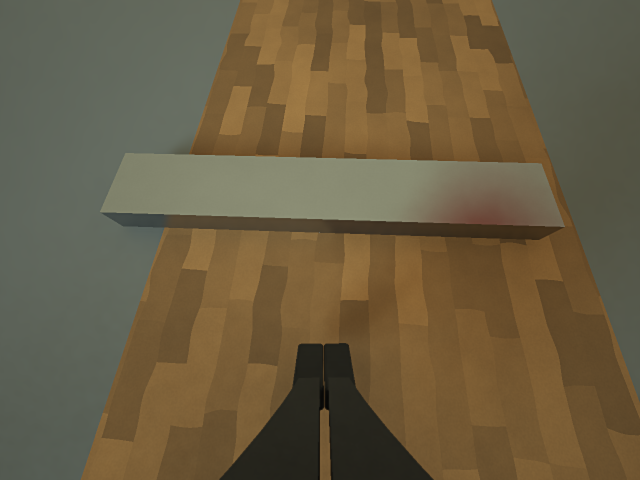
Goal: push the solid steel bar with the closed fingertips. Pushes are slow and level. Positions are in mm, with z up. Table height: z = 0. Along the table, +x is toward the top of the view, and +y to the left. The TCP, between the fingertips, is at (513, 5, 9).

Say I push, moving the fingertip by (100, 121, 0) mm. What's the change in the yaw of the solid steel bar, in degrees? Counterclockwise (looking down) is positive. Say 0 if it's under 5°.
-14

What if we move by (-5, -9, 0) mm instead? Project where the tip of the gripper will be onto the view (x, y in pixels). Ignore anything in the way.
(345, 365)

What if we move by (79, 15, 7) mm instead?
(293, 180)
